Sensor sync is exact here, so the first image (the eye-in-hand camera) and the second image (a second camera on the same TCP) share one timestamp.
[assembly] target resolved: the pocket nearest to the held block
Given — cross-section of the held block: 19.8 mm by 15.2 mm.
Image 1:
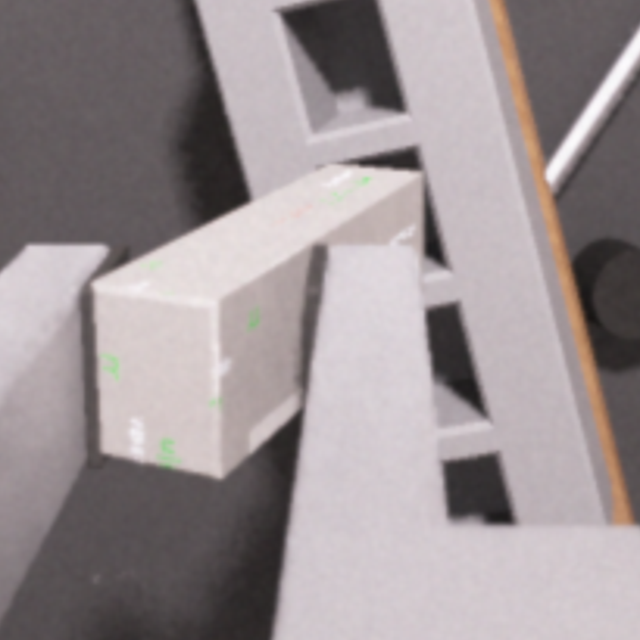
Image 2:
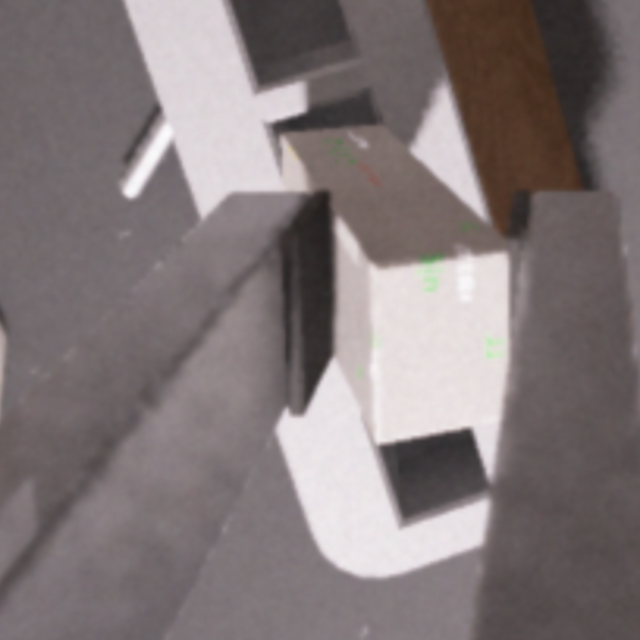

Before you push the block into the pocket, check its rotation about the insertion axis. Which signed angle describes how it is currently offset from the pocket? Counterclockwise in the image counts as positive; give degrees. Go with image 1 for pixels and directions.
-15°
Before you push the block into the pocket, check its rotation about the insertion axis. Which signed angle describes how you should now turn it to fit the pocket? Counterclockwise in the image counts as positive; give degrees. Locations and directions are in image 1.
+15°
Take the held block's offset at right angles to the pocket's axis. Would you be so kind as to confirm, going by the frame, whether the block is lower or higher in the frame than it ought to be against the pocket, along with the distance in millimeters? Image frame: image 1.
Higher, 1 mm
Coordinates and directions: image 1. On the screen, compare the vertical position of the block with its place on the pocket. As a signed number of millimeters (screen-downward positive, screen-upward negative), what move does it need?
+1 mm
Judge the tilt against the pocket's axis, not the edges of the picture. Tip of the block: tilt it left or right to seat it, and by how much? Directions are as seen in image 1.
Left by 12°
